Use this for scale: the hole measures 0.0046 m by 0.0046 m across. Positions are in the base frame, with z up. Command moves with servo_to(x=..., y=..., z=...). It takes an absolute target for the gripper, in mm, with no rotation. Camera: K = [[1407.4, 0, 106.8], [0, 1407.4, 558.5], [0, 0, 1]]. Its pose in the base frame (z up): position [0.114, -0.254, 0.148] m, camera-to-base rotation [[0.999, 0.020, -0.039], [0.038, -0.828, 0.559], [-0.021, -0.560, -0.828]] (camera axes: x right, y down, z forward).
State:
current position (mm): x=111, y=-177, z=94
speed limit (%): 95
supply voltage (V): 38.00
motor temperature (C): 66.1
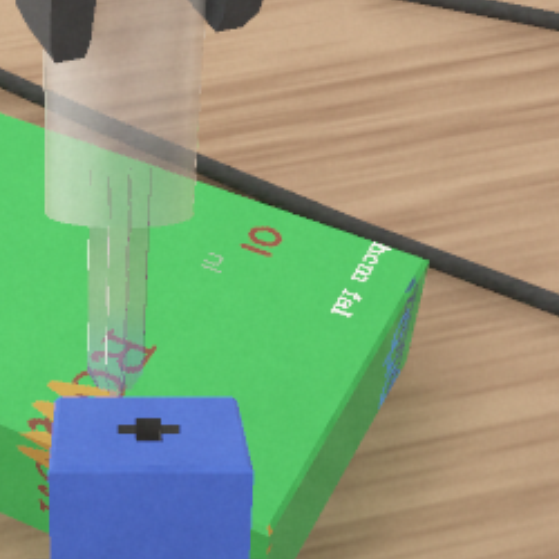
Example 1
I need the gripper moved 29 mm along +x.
servo_to(x=140, y=-177, z=94)

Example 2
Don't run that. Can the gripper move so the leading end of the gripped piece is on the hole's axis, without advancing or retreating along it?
servo_to(x=114, y=-178, z=95)

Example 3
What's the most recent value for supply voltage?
38.00 V
